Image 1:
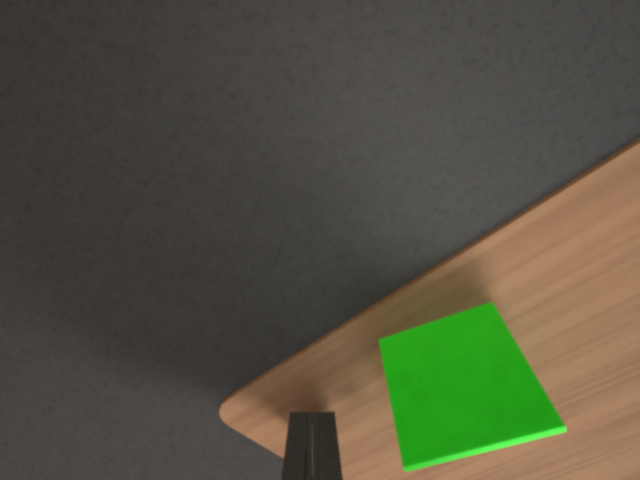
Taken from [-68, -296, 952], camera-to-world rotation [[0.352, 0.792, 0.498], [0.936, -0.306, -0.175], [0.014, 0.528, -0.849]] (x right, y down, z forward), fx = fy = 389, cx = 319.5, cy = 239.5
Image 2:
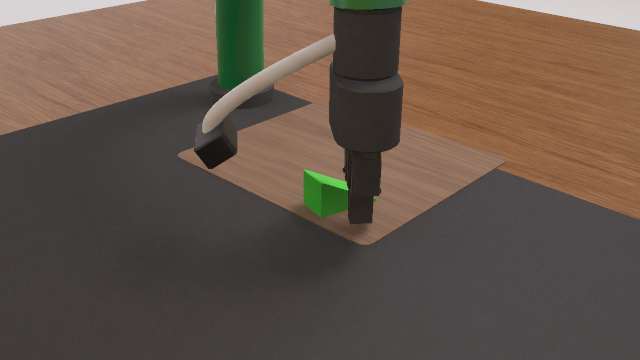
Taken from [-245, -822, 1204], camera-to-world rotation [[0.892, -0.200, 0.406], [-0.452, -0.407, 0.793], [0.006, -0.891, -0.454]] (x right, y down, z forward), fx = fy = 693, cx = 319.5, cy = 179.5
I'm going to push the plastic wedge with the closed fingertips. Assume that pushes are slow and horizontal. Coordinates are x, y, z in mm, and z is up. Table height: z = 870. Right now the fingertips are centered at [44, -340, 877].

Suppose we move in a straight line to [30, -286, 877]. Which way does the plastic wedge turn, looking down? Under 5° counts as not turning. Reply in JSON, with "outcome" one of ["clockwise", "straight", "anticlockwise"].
{"outcome": "clockwise"}

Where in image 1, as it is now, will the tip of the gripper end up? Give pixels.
[469, 363]

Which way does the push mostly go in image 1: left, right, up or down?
right

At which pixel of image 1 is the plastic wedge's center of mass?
[467, 405]

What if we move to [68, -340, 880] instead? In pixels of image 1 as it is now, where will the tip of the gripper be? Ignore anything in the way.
[337, 476]
